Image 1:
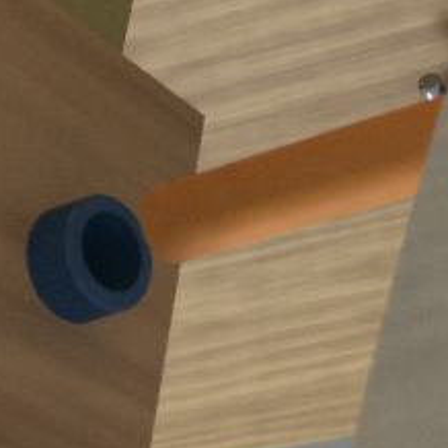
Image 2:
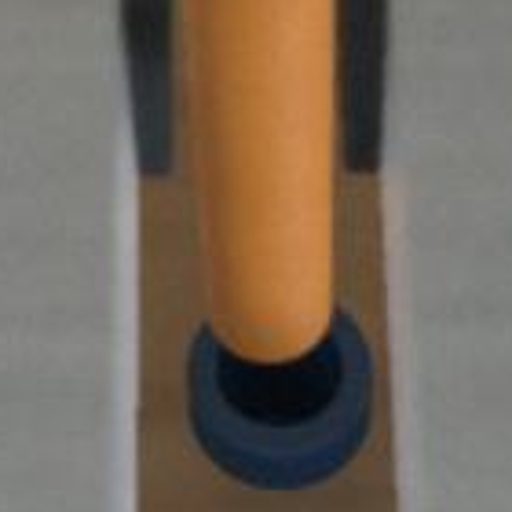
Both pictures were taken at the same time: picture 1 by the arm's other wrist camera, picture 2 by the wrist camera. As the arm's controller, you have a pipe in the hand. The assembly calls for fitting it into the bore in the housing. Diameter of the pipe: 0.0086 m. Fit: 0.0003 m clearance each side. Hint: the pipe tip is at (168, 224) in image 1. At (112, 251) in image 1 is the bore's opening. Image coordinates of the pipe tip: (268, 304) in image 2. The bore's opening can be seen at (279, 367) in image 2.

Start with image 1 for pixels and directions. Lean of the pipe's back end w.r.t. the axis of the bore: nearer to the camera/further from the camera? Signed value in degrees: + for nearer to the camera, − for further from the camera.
1

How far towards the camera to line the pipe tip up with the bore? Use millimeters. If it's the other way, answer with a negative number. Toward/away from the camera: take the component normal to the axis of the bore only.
-0.1

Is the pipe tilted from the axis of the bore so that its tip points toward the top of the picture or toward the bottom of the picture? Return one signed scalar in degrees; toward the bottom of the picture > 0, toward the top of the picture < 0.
-1

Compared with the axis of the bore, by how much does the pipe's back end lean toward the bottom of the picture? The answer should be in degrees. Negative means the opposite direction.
1
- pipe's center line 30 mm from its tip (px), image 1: (396, 154)
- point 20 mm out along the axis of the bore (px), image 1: (255, 204)
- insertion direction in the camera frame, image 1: [-0.87, 0.29, 0.40]
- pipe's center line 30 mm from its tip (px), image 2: (260, 84)
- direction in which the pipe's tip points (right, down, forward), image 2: [0.05, 0.57, 0.82]
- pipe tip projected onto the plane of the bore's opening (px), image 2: (270, 360)
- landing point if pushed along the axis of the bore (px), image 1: (109, 244)

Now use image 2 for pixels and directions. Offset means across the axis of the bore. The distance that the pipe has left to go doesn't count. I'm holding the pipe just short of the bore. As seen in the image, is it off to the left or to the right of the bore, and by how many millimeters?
To the left, 0.6 mm

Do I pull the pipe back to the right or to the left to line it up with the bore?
right

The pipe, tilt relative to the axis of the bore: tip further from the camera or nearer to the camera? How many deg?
further, 2°

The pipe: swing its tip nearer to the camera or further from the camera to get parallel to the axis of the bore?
nearer
